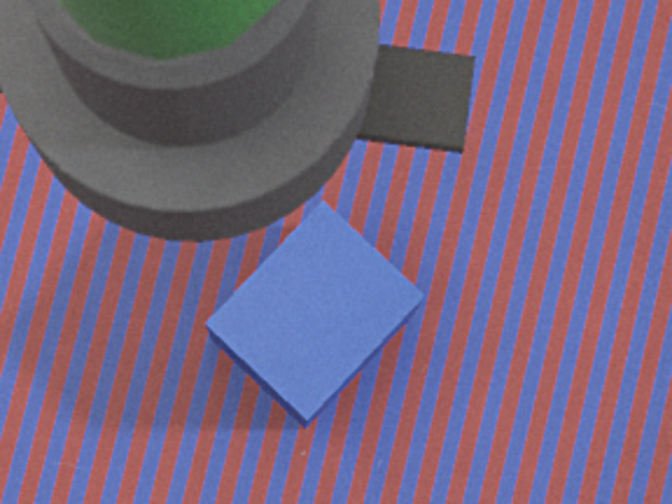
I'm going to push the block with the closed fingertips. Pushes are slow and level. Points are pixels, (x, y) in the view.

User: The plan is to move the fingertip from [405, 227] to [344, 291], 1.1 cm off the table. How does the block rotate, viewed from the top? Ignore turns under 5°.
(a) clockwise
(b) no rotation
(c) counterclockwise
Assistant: b
